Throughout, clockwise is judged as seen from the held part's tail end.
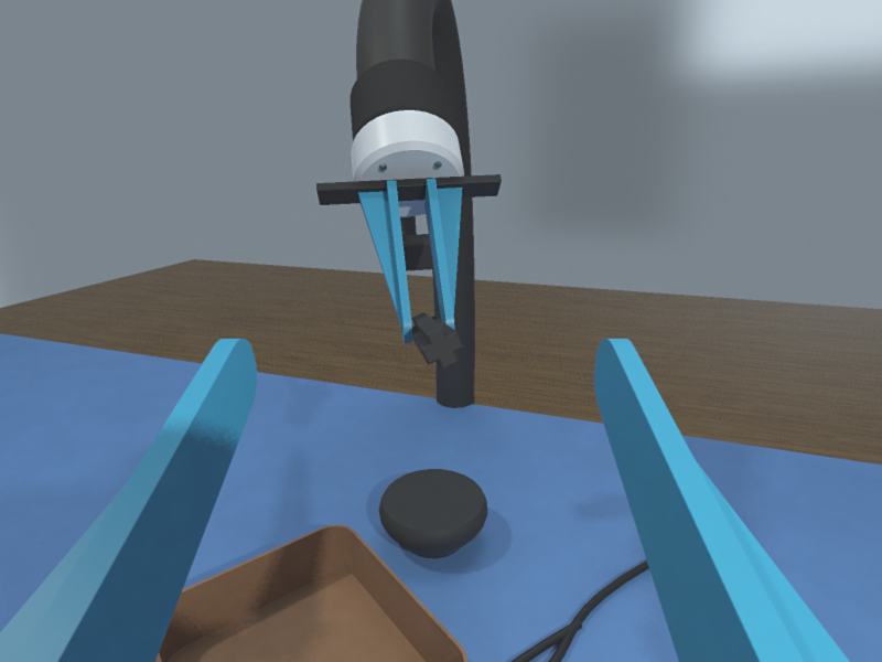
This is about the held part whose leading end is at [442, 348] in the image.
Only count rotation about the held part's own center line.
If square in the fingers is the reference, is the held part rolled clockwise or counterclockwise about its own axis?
Clockwise
